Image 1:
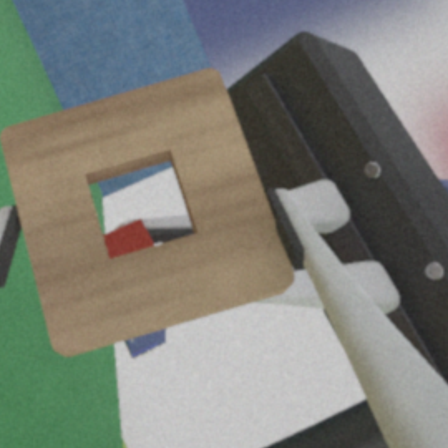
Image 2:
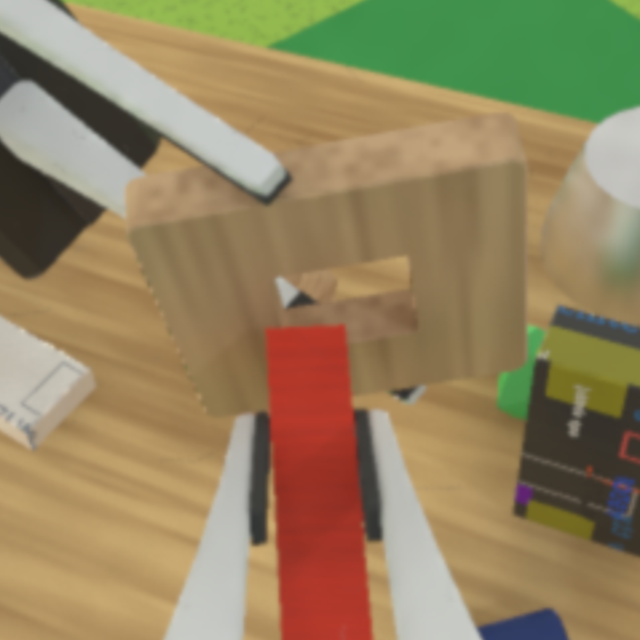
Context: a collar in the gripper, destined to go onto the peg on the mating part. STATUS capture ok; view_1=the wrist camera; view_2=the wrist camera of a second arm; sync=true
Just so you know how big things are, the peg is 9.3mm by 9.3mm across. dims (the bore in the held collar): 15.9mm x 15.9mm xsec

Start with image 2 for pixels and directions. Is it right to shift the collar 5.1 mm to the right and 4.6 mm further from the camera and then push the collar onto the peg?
Not yet. That move goes the wrong way. Tilt the collar's back end 2° to the right, pivoting on its leading end. Roll it 8° anticlockwise, as seen from its back end. Move the collar 5.1 mm to the left and 4.6 mm further from the camera. Then guide it straight on.

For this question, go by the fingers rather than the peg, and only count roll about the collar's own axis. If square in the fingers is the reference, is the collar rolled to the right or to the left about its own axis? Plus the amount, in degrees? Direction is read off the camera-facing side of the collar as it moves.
Right, 13°

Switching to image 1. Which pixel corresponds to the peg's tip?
(128, 250)

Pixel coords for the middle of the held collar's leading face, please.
(141, 212)

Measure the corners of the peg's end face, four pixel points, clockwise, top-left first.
(95, 238), (141, 217), (162, 262), (116, 283)

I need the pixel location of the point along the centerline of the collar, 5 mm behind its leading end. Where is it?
(140, 205)

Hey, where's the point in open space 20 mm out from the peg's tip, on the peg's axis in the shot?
(124, 218)

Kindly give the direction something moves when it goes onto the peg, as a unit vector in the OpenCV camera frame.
[0.07, 0.37, 0.93]

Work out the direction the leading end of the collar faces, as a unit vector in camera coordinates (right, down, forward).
[0.09, 0.33, 0.94]

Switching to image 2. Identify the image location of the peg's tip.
(305, 346)

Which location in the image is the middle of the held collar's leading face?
(346, 307)

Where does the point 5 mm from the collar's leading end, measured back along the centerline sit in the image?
(341, 272)

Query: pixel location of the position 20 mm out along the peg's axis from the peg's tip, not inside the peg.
(296, 212)

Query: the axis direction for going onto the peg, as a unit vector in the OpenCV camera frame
[0.04, 0.86, -0.51]

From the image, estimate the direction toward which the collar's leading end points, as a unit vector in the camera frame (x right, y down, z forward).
[0.08, 0.84, -0.54]

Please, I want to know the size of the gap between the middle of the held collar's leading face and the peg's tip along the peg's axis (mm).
2.2 mm

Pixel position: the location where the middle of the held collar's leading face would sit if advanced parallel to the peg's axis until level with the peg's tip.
(347, 323)

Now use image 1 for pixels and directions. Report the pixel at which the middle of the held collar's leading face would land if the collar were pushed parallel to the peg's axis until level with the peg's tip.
(141, 216)

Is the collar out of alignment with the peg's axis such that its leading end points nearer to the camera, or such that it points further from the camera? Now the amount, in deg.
Further, 3°

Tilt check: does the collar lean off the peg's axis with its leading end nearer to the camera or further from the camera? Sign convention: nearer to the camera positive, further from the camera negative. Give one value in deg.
-3
